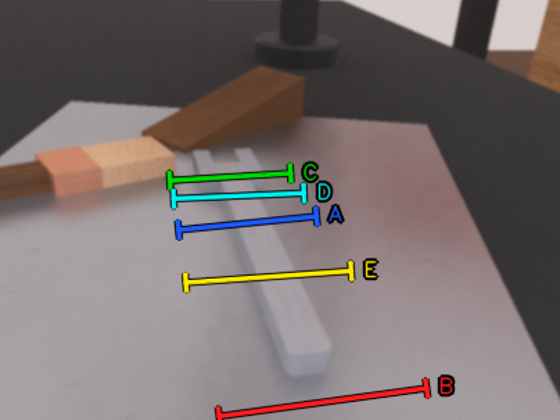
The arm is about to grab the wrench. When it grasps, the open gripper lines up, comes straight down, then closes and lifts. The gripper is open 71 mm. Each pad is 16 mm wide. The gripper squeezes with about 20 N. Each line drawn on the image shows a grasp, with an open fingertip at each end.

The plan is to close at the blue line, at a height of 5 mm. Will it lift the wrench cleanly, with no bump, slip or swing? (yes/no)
yes
